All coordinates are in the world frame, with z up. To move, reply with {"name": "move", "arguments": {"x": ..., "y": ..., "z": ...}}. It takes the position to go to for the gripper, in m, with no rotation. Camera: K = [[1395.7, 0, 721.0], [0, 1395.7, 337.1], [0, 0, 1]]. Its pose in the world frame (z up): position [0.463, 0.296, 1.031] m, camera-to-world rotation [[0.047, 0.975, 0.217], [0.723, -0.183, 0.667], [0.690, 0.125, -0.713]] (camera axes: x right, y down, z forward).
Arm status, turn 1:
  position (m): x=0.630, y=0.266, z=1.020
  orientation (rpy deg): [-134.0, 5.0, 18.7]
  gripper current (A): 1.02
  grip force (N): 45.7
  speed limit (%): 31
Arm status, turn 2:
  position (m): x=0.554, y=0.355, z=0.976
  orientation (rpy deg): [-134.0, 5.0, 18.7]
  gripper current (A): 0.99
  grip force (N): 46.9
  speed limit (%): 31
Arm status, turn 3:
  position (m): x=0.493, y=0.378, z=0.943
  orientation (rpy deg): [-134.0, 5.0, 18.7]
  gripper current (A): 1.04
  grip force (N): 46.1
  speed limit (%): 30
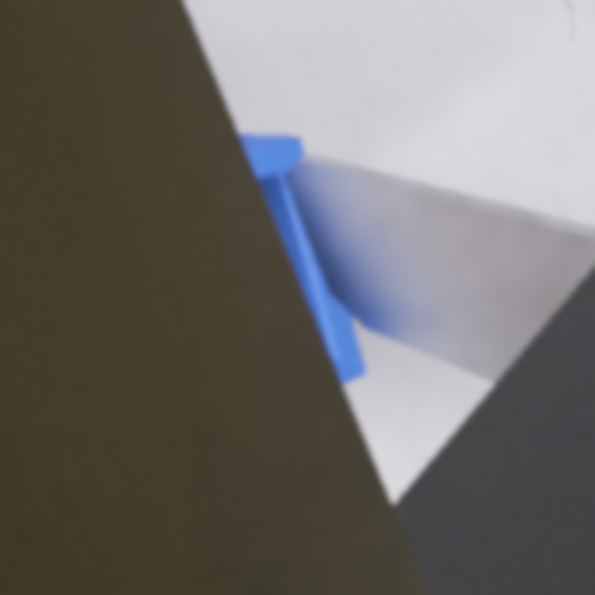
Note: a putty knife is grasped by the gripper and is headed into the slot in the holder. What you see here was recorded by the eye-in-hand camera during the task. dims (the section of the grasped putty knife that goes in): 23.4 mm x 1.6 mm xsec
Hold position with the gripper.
{"name": "move", "arguments": {"x": 0.493, "y": 0.378, "z": 0.943}}
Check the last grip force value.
46.1 N
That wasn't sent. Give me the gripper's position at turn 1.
x=0.630, y=0.266, z=1.020
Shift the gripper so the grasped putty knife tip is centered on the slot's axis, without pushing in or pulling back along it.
{"name": "move", "arguments": {"x": 0.498, "y": 0.378, "z": 0.943}}
